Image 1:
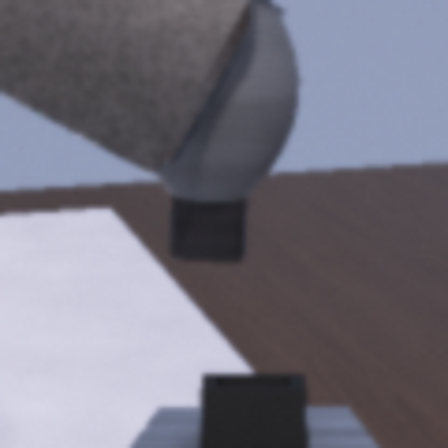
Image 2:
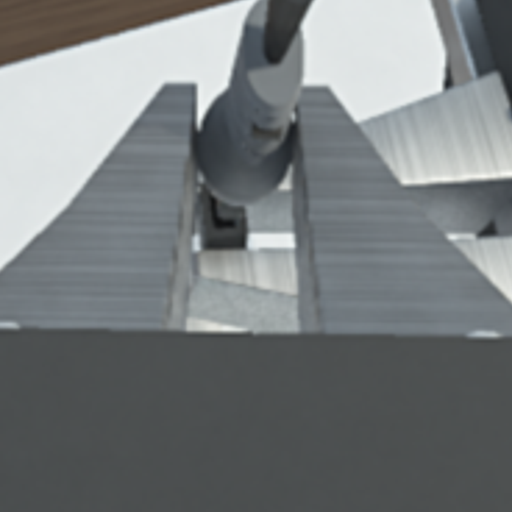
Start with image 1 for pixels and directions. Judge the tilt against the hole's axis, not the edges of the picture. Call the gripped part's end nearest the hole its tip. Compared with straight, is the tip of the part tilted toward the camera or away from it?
The tip is tilted 7° away from the camera.
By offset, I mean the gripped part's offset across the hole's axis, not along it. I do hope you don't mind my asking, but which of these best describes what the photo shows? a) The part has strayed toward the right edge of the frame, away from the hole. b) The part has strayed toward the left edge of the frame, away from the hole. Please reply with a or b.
b
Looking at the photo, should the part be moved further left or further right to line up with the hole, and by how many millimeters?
Further right, 4.2 mm
